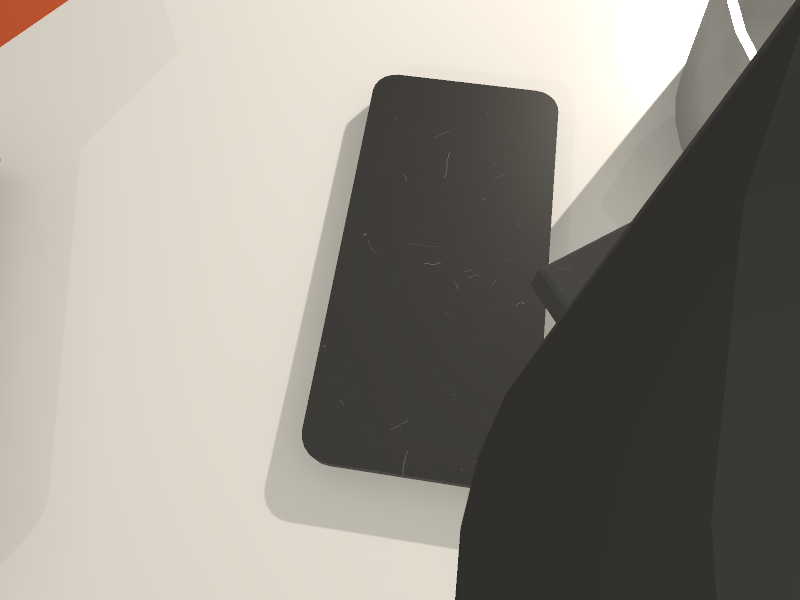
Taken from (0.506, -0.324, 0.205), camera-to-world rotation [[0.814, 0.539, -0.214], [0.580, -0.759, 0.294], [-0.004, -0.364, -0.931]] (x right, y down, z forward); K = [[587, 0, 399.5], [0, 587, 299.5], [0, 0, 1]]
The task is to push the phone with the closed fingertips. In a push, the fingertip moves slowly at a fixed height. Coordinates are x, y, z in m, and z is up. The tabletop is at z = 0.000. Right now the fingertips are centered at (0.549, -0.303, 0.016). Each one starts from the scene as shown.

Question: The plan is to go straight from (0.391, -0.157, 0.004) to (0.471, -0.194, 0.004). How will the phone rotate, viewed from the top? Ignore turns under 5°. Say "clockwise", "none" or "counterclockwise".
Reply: clockwise

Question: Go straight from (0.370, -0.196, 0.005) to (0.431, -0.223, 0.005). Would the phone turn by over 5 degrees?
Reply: Yes.

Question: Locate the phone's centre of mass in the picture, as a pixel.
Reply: (443, 259)

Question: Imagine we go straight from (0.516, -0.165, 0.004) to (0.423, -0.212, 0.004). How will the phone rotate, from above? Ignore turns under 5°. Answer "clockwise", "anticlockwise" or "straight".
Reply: anticlockwise

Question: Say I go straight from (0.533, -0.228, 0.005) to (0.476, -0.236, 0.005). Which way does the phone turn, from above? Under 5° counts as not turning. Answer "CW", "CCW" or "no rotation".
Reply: no rotation
